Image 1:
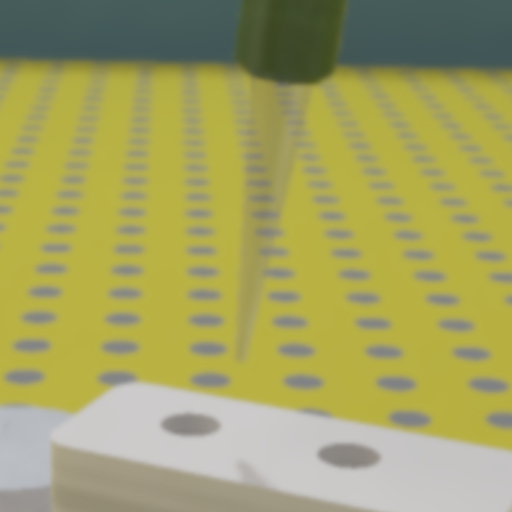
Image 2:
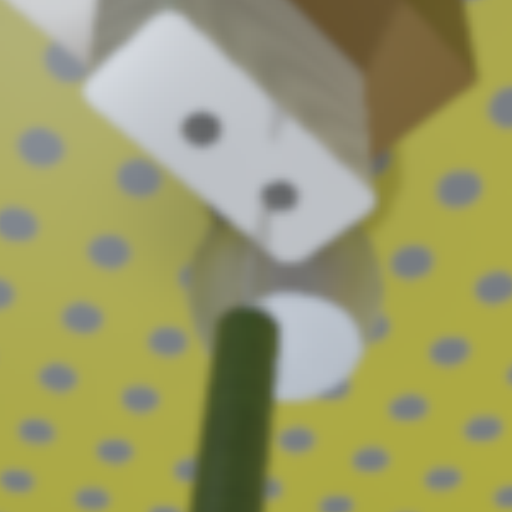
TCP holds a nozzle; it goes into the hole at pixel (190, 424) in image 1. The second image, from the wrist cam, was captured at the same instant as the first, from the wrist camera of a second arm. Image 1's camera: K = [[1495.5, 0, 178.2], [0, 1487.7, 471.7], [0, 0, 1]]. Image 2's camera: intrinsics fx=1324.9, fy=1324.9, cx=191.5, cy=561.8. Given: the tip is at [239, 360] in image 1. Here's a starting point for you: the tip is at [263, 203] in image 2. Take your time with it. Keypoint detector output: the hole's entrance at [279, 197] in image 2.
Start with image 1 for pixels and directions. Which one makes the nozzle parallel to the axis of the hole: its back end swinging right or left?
Left
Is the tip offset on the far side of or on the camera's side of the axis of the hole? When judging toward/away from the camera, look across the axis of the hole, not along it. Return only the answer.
Camera's side
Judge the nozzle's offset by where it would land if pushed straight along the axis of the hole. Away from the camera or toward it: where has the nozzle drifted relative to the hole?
Toward it
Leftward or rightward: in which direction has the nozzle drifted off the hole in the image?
Rightward
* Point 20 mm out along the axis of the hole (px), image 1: [195, 235]
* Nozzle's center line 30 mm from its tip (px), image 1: [286, 49]
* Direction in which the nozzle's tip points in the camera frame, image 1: [-0.12, 0.89, 0.43]
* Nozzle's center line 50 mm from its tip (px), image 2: [234, 446]
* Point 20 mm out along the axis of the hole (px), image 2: [281, 285]
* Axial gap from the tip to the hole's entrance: 9 mm
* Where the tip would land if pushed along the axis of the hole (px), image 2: [263, 166]
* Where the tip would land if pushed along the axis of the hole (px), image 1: [236, 442]
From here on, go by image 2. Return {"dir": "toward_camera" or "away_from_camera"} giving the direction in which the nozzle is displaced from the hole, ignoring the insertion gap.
{"dir": "toward_camera"}
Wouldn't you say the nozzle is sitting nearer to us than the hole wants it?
Yes
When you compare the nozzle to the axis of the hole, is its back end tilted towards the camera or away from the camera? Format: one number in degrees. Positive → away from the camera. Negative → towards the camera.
-3
